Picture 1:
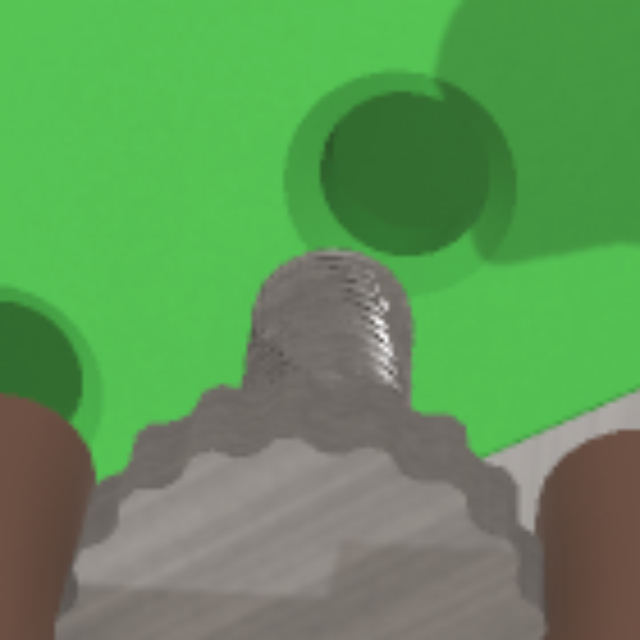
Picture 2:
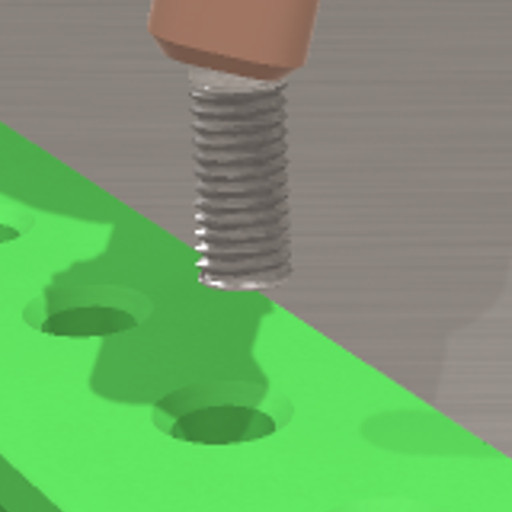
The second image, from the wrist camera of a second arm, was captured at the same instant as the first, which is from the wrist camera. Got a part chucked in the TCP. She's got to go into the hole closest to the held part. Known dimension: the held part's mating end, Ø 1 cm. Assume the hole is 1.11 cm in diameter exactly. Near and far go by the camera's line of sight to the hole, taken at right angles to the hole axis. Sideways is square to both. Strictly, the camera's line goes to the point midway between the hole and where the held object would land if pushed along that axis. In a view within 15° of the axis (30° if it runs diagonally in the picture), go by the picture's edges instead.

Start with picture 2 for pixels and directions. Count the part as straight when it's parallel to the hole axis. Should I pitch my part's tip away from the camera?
Yes.
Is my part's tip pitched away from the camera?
No.
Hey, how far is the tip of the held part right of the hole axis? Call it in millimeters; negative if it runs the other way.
+3
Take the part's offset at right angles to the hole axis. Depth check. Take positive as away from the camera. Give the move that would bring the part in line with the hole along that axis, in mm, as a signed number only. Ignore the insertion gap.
+1
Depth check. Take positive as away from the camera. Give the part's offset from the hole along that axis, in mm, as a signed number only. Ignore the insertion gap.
-1
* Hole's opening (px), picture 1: (399, 186)
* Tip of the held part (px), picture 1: (332, 321)
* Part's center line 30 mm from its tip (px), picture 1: (310, 544)
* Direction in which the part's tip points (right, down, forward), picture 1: [0.13, -0.53, 0.84]
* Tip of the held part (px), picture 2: (245, 279)
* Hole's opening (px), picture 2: (222, 411)
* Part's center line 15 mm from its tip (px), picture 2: (240, 136)
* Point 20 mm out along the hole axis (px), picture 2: (215, 237)
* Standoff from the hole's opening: 16 mm
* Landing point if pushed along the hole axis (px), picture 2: (250, 416)
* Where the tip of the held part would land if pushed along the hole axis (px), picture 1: (378, 228)
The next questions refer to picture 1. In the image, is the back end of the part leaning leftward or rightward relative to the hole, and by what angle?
Rightward, 8°
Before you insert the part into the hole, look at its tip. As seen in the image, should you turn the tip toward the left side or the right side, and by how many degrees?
The right side, 8 degrees
